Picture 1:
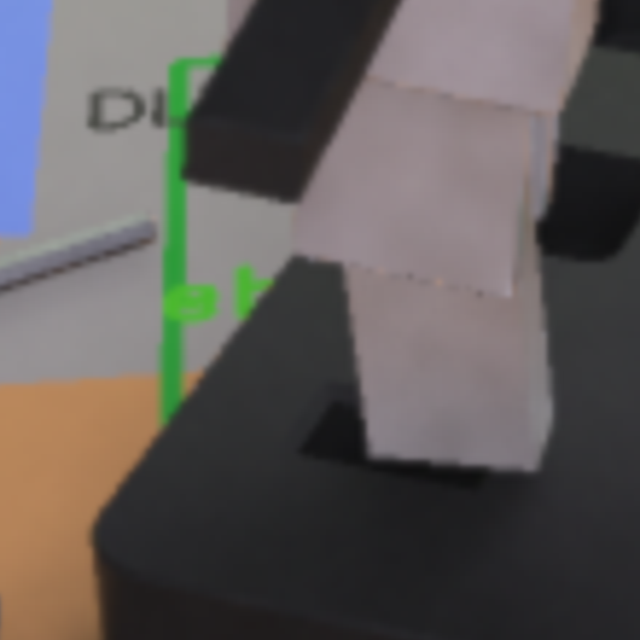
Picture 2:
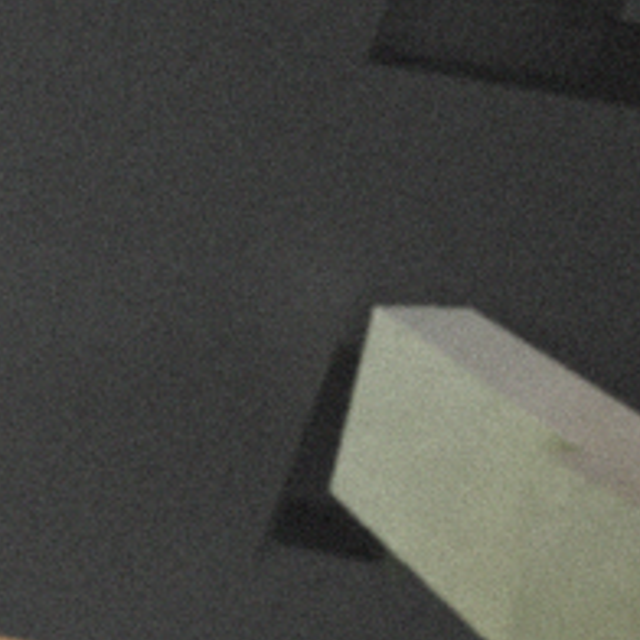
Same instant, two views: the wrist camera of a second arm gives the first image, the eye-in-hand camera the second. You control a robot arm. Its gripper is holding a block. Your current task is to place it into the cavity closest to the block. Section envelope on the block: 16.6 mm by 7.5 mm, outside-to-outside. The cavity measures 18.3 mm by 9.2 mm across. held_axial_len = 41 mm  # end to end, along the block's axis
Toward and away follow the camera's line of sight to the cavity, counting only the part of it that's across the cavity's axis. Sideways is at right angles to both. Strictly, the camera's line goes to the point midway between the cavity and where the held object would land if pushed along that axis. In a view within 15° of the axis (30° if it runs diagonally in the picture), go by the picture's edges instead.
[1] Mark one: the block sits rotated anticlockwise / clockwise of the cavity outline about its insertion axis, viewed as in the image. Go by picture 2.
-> anticlockwise

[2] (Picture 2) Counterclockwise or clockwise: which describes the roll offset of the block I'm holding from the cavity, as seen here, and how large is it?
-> Counterclockwise, 7°.

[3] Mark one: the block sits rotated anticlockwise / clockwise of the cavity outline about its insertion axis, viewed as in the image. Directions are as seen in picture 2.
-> anticlockwise

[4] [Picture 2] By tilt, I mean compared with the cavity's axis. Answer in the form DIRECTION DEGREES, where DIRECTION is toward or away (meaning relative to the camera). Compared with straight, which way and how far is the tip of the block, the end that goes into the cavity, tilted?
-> toward 6

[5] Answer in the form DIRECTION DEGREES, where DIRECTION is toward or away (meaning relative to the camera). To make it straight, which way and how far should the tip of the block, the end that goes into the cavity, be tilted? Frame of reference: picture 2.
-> away 6

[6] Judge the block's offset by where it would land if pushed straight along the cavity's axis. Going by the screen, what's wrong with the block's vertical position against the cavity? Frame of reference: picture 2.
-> It's high

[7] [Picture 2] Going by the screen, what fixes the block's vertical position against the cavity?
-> Bring it lower
